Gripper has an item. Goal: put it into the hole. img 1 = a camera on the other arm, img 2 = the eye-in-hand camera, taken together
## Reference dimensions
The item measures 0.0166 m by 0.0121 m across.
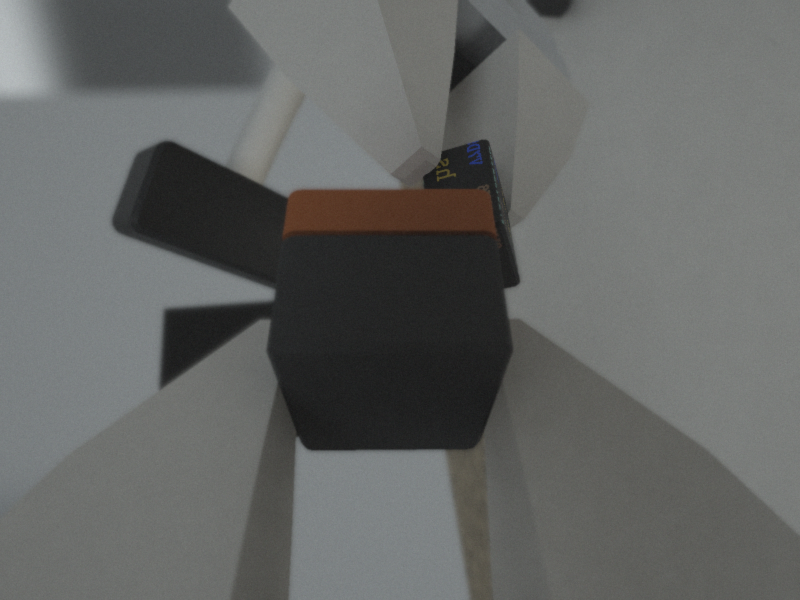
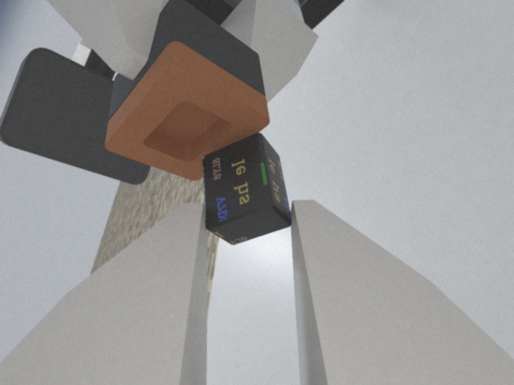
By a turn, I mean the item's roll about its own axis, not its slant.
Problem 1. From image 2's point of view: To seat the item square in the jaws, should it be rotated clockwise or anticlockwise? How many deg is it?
27° clockwise
